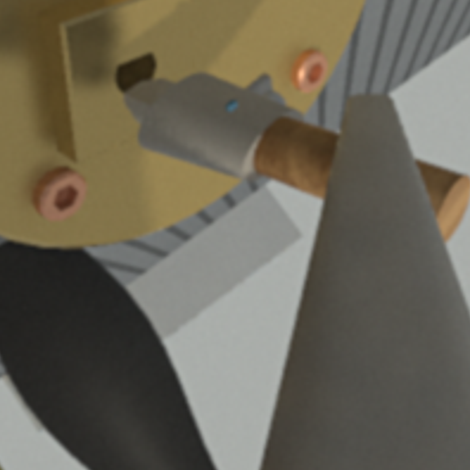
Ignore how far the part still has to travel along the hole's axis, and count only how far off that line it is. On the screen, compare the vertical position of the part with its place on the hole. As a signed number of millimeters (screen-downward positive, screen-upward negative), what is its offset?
+3 mm
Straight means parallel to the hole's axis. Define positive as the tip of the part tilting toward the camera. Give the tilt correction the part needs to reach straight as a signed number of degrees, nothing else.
-4
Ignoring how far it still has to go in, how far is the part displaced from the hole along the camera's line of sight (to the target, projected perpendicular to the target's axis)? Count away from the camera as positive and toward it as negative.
-2 mm
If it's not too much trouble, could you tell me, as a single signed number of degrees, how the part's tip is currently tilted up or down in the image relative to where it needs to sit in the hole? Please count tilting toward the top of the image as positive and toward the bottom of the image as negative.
-8°
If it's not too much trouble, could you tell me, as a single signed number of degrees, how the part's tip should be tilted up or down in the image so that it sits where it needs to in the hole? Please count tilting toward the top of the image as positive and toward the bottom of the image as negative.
+8°
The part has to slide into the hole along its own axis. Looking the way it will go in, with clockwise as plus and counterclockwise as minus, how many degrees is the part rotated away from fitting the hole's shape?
-7°
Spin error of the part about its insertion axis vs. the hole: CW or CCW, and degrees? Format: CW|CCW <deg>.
CCW 7
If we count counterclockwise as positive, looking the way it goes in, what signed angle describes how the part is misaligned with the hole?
7°
